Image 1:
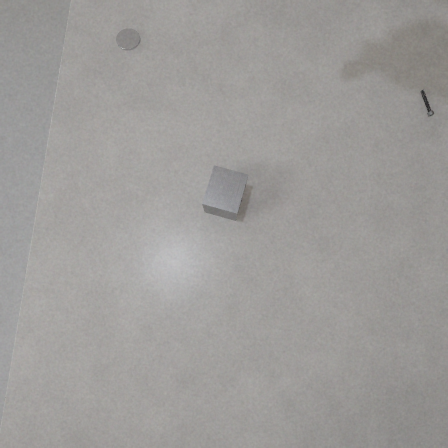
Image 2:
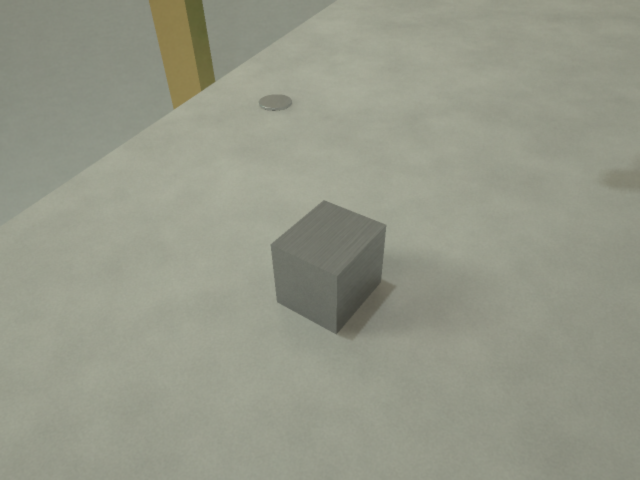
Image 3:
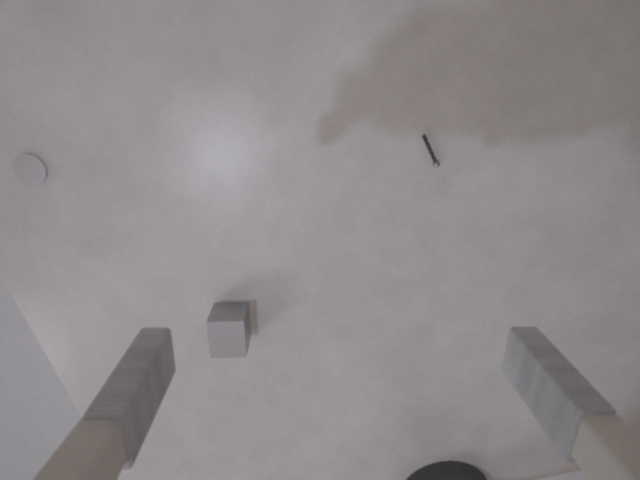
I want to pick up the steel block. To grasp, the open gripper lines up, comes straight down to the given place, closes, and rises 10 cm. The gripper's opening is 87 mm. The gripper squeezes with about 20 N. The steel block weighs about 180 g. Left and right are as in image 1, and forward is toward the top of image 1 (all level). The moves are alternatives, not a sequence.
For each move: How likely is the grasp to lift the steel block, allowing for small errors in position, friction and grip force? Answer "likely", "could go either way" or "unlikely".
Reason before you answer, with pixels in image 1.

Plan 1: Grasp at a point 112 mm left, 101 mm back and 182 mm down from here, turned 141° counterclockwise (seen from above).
Open fingertips: (176, 169) and (237, 260)
Their height above the table: 13 mm
Way in: clear.
The fingers overlap it by 16 mm from their tips.
They meet a corner or a slope.
That's too steep for friction to hold.
Answer: unlikely

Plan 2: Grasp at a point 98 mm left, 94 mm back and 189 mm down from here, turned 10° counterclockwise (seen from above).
Open fingertips: (170, 199) and (277, 213)
Their height above the table: 7 mm
Way in: clear.
The fingers overlap it by 22 mm from their tips.
Width at the pads: 27 mm
Once gripped, the pads press on it head-on.
Weight: about 180 g
Center of mass: (225, 194), 8 mm horizontally from the middle of where it's gripped
The pads can hold that.
Answer: likely

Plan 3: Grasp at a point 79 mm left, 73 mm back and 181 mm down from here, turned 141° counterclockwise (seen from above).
Open fingertips: (216, 136) and (279, 223)
Their height above the table: 14 mm
Way in: clear.
The fingers overlap it by 14 mm from their tips.
They meet a corner or a slope.
That's too steep for friction to hold.
Answer: unlikely

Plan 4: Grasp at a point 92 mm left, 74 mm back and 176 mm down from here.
Open fingertips: (178, 161) and (285, 193)
Their height above the table: 19 mm
Way in: clear.
The fingers overlap it by 9 mm from their tips.
Width at the pads: 26 mm
Once gripped, the pads press on it head-on.
Weight: about 180 g
Center of mass: (225, 194), 13 mm horizontally from the middle of where it's gripped
The pads can hold that.
Answer: likely

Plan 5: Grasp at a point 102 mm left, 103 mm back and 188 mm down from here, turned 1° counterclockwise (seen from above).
Open fingertips: (166, 202) and (270, 232)
Their height above the table: 7 mm
Way in: clear.
The fingers overlap it by 21 mm from their tips.
Width at the pads: 26 mm
Once gripped, the pads press on it head-on.
Weight: about 180 g
Center of mass: (225, 194), 15 mm horizontally from the middle of where it's gripped
The pads can hold that.
Answer: likely

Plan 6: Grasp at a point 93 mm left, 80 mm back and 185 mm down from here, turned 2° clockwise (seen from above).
Open fingertips: (178, 171) and (280, 206)
Their height above the table: 11 mm
Way in: clear.
The fingers overlap it by 18 mm from their tips.
Width at the pads: 27 mm
Once gripped, the pads press on it head-on.
Weight: about 180 g
Center of mass: (225, 194), 7 mm horizontally from the middle of where it's gripped
The pads can hold that.
Answer: likely

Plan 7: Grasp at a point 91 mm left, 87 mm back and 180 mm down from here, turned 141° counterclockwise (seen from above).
Open fingertips: (201, 151) and (263, 240)
Their height above the table: 15 mm
Way in: clear.
The fingers overlap it by 14 mm from their tips.
Width at the pads: 39 mm
Once gripped, the pads press on it about 10° from head-on.
Weight: about 180 g
Center of mass: (225, 194), 4 mm horizontally from the middle of where it's gripped
The pads can hold that.
Answer: likely

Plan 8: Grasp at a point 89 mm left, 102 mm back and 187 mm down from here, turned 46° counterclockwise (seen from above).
Open fingertips: (186, 242) and (282, 191)
Their height above the table: 8 mm
Way in: clear.
The fingers overlap it by 21 mm from their tips.
They only catch its edge, so the first finger pushes it aside.
Answer: unlikely
